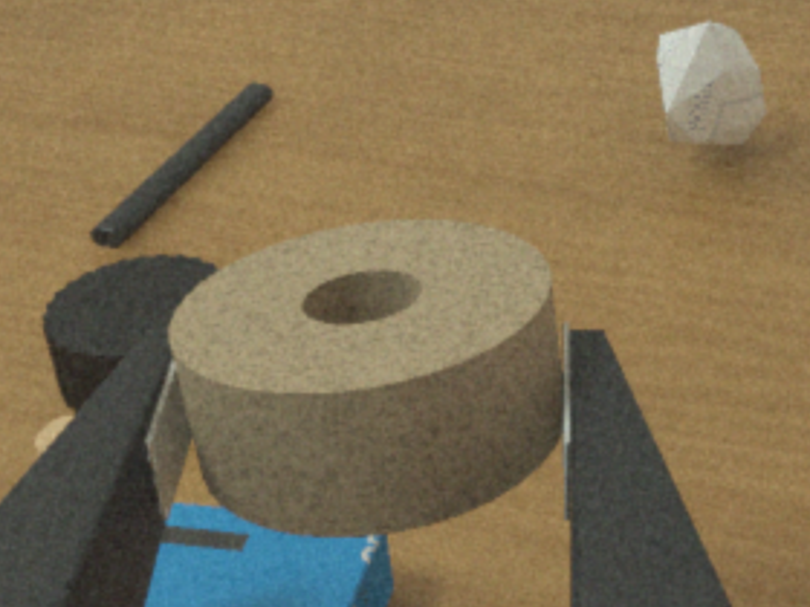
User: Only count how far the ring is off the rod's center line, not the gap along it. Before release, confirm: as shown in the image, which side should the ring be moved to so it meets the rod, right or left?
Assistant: Left
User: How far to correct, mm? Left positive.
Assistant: 35.8 mm
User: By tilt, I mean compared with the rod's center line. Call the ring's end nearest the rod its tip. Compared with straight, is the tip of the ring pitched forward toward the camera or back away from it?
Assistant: The tip is pitched forward toward the camera.
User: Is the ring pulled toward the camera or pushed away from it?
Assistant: pulled
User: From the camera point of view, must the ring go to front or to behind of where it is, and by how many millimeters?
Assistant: To behind, 19.8 mm
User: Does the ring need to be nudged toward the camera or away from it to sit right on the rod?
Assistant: Away from it
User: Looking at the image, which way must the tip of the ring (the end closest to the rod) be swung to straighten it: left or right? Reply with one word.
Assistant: left
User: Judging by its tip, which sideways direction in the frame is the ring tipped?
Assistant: Right
